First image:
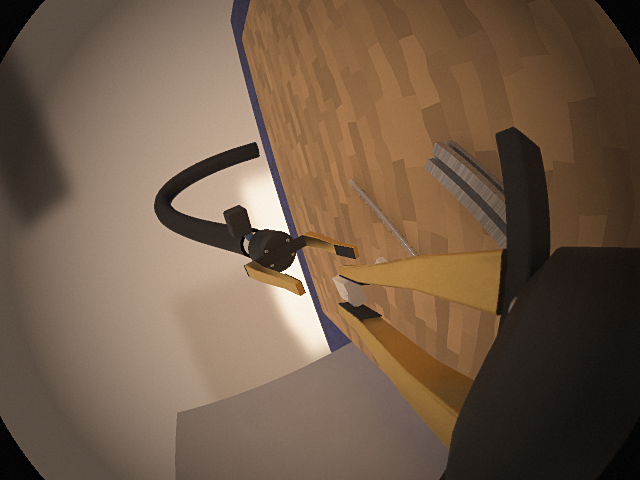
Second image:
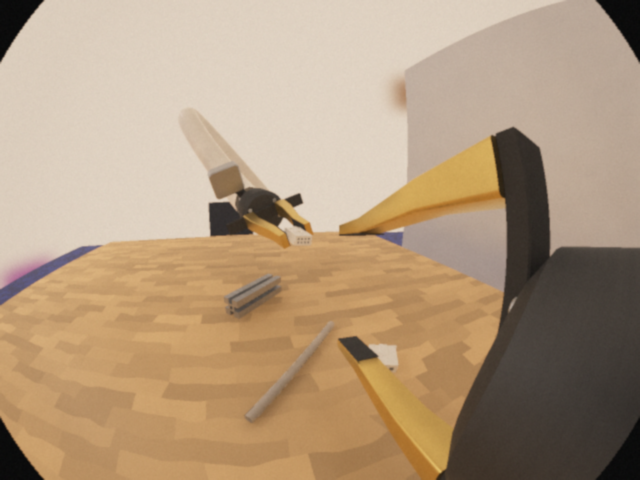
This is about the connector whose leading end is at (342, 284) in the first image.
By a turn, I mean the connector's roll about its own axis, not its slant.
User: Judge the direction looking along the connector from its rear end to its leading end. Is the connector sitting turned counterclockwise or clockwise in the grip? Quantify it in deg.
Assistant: 26° counterclockwise
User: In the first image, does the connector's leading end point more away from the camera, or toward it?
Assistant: Away
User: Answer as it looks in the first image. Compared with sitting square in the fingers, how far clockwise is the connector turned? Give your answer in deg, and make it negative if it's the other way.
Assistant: -26
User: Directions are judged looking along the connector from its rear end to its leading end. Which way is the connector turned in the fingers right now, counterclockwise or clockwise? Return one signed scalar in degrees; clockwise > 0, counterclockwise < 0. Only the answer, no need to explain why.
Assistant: -26
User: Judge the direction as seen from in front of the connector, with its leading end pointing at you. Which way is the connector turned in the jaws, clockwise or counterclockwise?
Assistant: Clockwise
